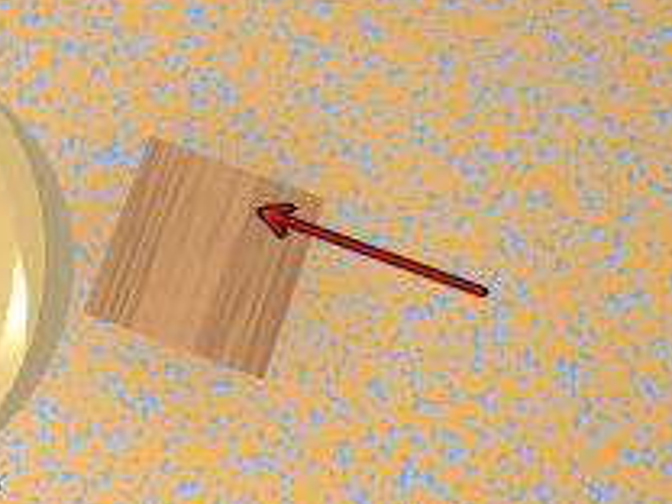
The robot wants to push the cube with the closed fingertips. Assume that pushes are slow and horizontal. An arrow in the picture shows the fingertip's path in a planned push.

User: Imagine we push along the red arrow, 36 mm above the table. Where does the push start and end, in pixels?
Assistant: From (483, 292) to (262, 211)

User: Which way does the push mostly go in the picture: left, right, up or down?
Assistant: left

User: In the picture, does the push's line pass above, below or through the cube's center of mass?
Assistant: Above it

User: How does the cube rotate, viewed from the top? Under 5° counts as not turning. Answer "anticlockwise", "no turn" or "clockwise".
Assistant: anticlockwise
